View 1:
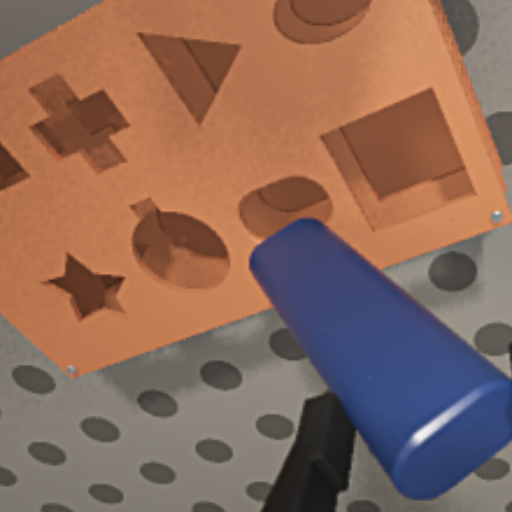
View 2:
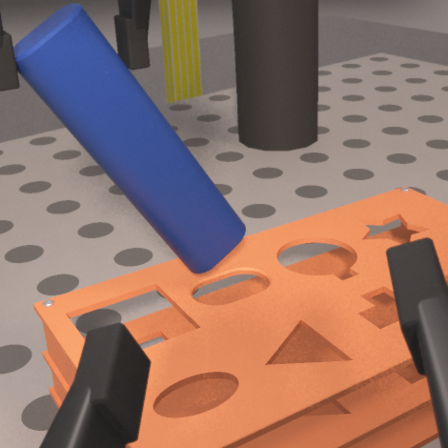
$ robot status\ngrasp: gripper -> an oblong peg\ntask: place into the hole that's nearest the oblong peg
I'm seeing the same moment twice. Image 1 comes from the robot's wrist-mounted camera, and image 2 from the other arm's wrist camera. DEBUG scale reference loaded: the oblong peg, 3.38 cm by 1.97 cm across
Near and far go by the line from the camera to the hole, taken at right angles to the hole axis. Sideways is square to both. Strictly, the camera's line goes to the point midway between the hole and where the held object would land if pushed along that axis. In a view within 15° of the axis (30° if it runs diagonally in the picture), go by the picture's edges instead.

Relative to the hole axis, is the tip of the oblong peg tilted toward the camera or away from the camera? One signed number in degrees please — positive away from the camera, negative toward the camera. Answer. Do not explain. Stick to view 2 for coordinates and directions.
15

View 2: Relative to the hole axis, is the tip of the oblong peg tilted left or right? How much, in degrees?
28° right

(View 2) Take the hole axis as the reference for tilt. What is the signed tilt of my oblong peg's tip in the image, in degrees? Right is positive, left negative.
28°

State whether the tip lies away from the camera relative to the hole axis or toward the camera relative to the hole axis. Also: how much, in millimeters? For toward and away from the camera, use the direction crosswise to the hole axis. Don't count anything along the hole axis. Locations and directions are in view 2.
7.0 mm away

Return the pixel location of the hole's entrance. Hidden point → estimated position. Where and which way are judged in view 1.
(284, 212)

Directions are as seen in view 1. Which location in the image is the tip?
(289, 251)

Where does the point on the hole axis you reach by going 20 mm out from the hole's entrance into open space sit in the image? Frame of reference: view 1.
(273, 239)

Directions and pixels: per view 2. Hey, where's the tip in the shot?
(218, 248)

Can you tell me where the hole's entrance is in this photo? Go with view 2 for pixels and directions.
(230, 285)

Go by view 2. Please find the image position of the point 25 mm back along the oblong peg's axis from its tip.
(190, 213)

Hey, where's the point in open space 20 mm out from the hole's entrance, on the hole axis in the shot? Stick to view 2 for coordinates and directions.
(229, 247)

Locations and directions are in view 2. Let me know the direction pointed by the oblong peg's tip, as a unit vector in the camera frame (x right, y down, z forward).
[0.48, 0.66, 0.58]

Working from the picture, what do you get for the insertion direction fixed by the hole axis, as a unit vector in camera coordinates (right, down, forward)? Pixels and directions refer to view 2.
[0.03, 0.91, 0.42]

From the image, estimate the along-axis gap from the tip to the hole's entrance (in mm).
16.4

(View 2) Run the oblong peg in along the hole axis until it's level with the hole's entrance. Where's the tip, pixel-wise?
(219, 278)

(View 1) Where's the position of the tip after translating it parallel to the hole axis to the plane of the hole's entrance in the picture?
(298, 229)

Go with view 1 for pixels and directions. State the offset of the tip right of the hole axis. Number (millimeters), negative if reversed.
7.2
